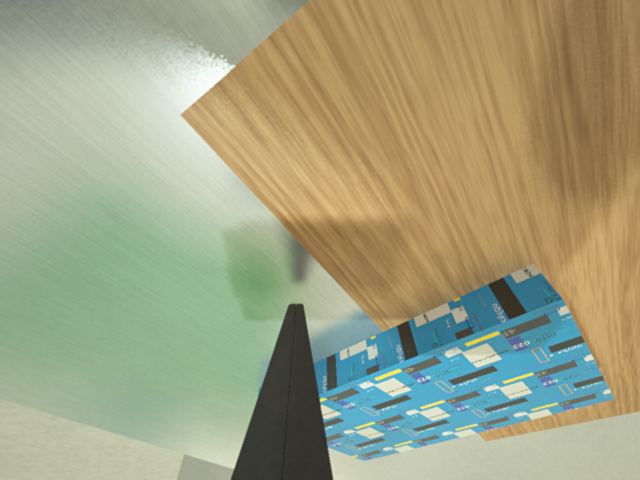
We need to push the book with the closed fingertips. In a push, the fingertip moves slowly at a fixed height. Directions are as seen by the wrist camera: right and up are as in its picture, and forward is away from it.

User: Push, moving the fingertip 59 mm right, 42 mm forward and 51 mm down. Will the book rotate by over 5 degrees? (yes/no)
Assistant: no

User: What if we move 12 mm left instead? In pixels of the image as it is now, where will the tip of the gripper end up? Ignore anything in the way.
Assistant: [271, 310]

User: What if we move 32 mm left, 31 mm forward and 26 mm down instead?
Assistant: [246, 342]
